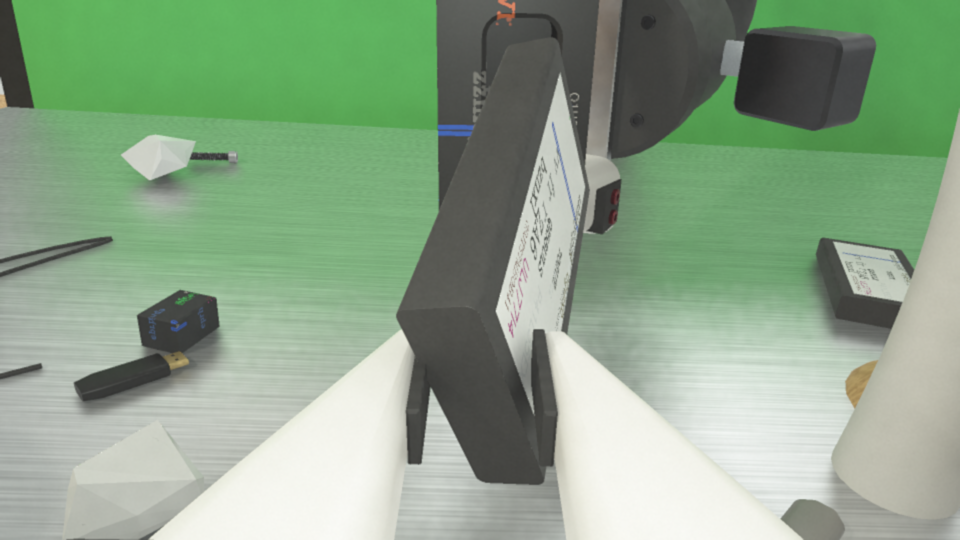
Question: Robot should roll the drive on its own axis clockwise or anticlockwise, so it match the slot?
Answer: clockwise
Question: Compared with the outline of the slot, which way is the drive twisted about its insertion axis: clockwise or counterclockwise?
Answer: It's twisted counterclockwise.
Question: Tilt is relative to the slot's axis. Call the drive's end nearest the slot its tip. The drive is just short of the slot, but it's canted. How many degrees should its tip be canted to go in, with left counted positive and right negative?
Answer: +12°
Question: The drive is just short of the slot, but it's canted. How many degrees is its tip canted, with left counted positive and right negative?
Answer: -12°
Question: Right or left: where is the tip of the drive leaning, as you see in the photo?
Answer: right
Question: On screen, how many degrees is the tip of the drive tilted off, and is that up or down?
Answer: 17°, up
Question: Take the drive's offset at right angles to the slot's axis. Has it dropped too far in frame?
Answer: No
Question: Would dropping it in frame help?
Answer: Yes
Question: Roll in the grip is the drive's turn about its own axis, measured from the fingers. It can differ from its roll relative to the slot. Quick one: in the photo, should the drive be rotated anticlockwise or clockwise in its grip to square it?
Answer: It should be rotated clockwise in its grip.
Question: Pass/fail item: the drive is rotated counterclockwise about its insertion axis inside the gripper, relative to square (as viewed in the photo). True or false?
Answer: True
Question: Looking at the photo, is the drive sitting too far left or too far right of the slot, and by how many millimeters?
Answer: Too far right, 6.6 mm
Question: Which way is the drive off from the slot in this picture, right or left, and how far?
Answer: Right, 6.6 mm
